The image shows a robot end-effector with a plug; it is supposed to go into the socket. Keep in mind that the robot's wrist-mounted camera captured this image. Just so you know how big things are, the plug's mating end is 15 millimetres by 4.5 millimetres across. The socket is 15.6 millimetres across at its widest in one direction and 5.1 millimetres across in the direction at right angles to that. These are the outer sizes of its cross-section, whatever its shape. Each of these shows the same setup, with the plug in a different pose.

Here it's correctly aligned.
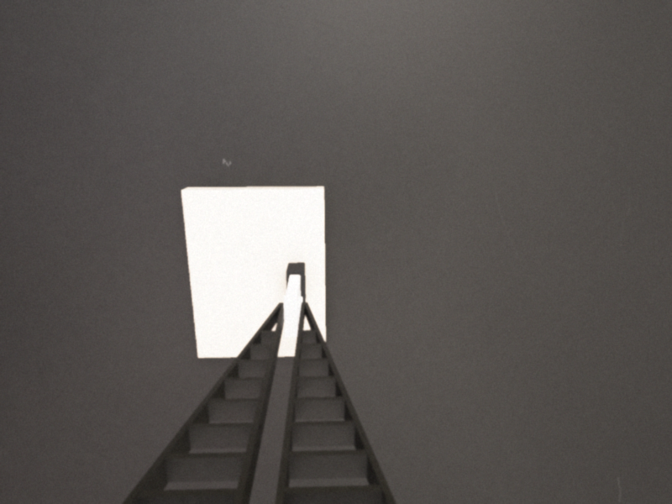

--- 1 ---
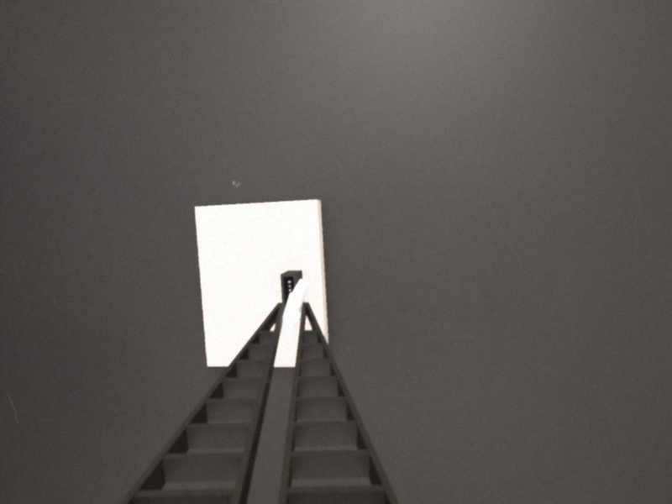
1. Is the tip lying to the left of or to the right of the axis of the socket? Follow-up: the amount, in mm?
Right, 8 mm
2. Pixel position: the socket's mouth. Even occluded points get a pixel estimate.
[289, 292]
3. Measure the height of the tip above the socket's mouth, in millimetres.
9 mm
